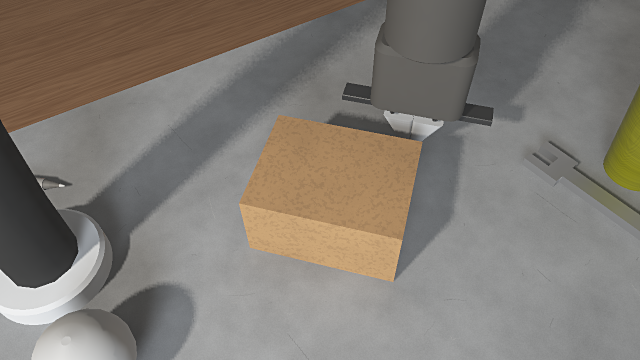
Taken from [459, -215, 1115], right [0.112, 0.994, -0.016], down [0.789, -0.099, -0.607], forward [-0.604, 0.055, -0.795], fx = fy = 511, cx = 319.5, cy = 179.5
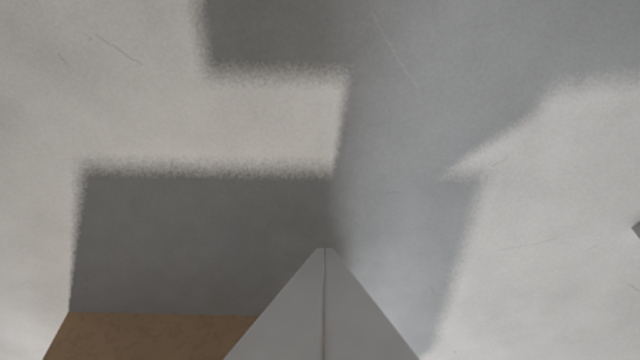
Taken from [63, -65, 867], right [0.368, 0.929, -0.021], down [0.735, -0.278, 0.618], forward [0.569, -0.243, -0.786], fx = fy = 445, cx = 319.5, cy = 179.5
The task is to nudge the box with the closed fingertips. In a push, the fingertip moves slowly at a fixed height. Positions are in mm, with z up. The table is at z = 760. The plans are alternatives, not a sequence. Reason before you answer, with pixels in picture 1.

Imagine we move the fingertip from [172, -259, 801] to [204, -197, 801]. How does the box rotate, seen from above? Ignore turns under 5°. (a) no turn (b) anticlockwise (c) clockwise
Center of mass: [334, 196]
Path: [233, 141] to [313, 163]
Looking along the push, its line passes 18 mm left of the center of mass.
Pushing on the left turns it clockwise.
Answer: c

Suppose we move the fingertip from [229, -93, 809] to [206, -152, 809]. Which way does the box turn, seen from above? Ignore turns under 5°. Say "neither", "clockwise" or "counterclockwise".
Center of mass: [334, 196]
Path: [451, 169] to [369, 153]
Looking along the push, its line passes 34 mm right of the center of mass.
Pushing on the right turns it counterclockwise.
Answer: counterclockwise

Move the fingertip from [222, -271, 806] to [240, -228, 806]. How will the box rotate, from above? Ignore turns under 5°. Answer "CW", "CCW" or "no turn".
Center of mass: [334, 196]
Path: [216, 188] to [276, 201]
Looking along the push, its line passes 26 mm right of the center of mass.
Pushing on the right turns it counterclockwise.
Answer: CCW
